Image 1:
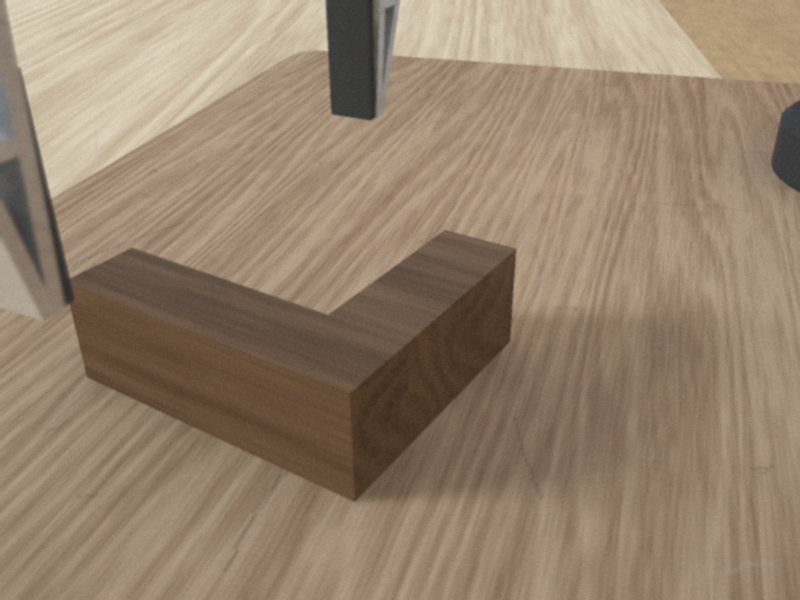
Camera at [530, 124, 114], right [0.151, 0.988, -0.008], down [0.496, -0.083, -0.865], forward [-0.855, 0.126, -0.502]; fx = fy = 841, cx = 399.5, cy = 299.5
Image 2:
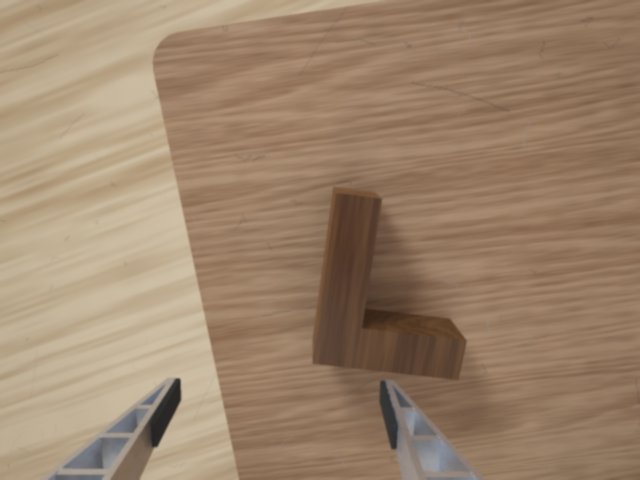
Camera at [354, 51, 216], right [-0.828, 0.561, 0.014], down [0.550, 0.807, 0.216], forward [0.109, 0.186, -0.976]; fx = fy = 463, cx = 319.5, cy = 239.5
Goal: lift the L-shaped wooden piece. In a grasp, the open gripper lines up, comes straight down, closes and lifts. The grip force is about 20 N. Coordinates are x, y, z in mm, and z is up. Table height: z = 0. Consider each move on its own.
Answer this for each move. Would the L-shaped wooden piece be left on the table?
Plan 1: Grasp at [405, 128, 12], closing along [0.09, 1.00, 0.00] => Yes
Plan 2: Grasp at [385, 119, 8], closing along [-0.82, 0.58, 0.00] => No
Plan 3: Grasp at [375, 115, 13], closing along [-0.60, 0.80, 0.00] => No
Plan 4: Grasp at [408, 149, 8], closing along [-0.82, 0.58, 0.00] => Yes
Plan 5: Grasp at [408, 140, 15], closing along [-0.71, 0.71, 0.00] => Yes
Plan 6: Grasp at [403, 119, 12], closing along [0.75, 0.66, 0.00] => Yes
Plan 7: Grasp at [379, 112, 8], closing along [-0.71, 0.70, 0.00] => No
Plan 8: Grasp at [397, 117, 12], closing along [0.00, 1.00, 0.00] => Yes
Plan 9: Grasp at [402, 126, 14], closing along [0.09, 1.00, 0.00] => Yes
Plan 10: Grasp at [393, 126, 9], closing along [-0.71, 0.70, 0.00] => Yes
